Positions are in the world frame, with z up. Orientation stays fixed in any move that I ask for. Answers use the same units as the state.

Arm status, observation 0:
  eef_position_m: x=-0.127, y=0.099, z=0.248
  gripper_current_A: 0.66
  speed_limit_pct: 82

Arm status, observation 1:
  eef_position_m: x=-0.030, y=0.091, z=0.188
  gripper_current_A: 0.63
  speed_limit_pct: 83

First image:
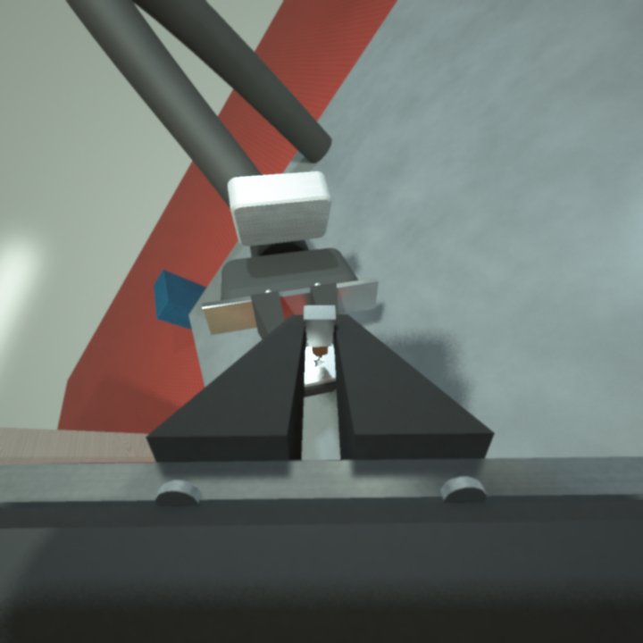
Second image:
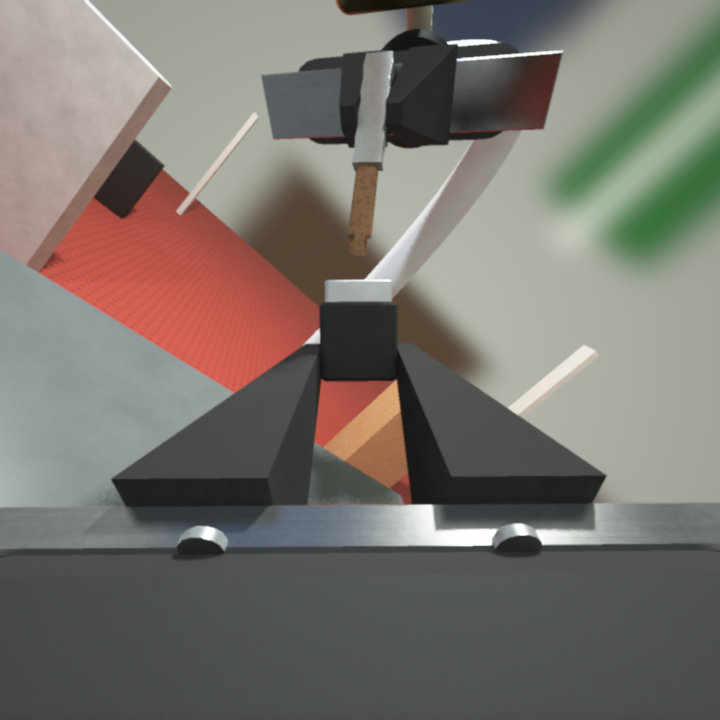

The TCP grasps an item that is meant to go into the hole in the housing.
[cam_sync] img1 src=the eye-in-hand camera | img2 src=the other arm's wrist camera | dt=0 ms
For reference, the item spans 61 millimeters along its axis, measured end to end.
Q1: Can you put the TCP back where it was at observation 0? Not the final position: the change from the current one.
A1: x=-0.097, y=0.008, z=0.060
